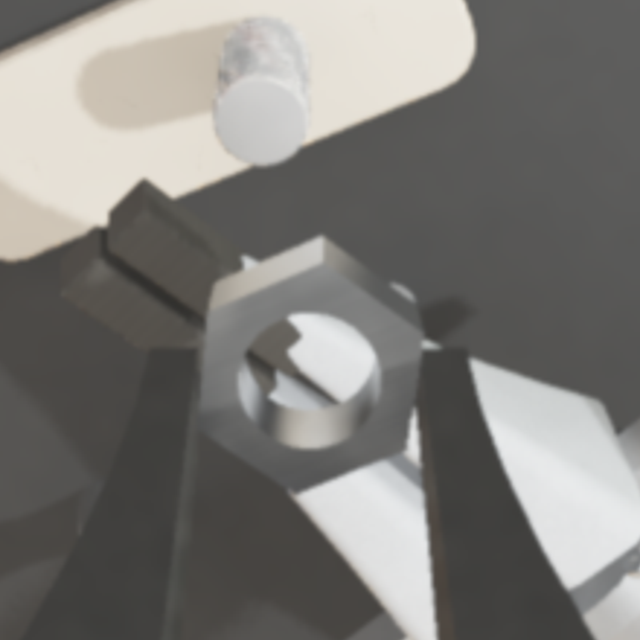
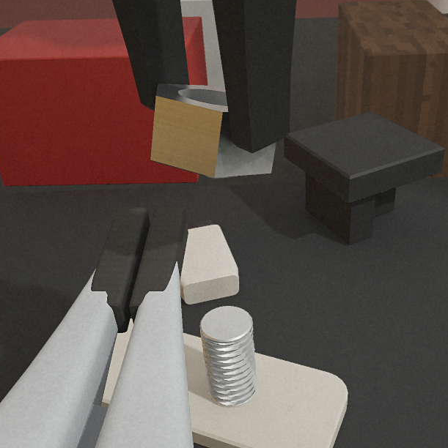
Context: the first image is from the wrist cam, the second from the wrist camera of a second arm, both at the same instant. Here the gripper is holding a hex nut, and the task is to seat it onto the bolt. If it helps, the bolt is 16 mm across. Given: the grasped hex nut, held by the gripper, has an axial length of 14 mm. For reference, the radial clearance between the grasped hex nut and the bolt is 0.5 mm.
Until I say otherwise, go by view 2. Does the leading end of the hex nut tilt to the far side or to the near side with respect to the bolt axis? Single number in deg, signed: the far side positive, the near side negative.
-9
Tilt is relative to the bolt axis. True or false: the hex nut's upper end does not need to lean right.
true
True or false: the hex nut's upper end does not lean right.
false
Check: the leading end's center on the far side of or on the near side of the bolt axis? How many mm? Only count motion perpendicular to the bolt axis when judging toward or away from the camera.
9.6 mm to the near side
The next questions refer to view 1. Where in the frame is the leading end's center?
(309, 348)
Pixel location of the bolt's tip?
(260, 122)
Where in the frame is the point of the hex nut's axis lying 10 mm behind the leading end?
(309, 372)
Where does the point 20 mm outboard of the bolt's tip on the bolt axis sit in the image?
(257, 177)
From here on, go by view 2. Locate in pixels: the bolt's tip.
(225, 322)
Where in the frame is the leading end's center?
(210, 158)
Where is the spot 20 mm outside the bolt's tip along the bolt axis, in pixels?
(220, 267)
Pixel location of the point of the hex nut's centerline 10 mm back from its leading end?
(215, 114)
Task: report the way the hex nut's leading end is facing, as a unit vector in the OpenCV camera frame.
[-0.16, 0.91, 0.38]
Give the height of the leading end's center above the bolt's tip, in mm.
57.9
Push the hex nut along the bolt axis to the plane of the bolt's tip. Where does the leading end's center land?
(228, 345)
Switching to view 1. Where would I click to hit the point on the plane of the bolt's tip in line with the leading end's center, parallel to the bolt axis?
(309, 155)
